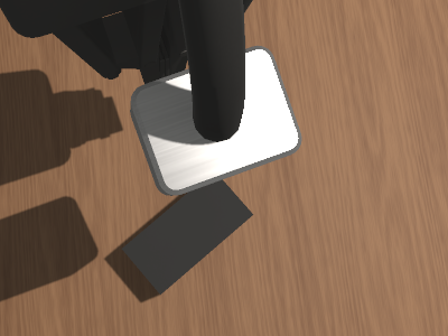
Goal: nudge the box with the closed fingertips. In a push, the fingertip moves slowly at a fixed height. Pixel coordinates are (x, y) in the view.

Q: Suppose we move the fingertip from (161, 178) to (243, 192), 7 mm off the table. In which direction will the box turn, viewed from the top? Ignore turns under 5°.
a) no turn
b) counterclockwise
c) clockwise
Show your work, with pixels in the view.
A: In the view, it goes mostly right.
The center of mass is at (187, 233).
The push's line passes above the center of mass.
Pushing right, above the center of mass, turns it clockwise.
Answer: c
